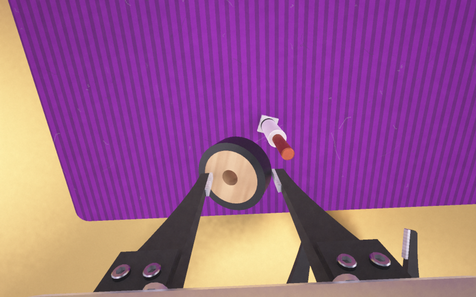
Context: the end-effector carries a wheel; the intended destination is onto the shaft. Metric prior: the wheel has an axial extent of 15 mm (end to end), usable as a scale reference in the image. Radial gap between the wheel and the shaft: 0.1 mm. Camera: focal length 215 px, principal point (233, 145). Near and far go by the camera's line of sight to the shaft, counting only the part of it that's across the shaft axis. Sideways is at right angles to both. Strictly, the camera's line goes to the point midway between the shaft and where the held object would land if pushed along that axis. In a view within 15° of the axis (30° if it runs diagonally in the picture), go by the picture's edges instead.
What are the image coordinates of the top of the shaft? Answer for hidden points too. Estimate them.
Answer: (288, 154)

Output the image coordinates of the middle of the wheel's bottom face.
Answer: (239, 168)

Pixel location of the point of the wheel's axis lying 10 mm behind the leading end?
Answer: (233, 174)

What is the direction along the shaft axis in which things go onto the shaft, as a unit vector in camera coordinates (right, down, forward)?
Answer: [0.01, -0.30, 0.96]

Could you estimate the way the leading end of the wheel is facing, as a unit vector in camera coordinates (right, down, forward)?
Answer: [0.39, -0.28, 0.87]

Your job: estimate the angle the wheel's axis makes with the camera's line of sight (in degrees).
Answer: 31.8°

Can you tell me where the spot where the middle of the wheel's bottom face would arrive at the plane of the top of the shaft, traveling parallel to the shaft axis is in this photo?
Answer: (239, 157)

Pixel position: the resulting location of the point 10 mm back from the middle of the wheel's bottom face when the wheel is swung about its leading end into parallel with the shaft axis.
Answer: (239, 174)
